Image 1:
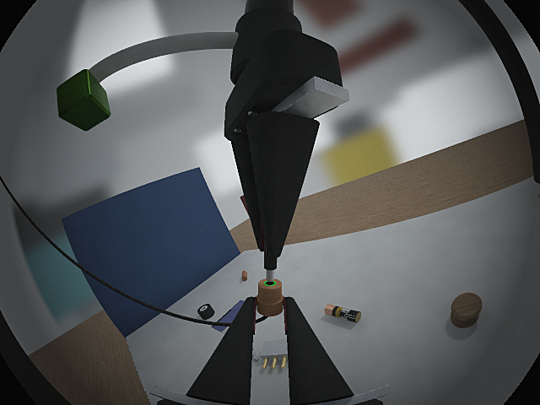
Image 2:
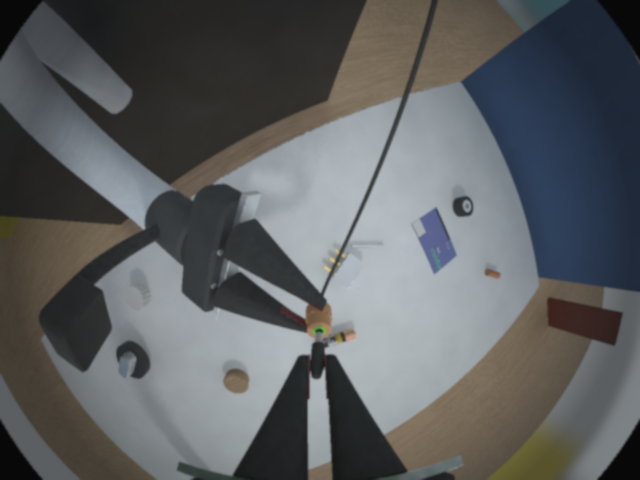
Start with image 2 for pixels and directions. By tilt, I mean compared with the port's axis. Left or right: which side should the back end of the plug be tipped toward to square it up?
Right

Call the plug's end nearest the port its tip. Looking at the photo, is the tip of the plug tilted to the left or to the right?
To the right.
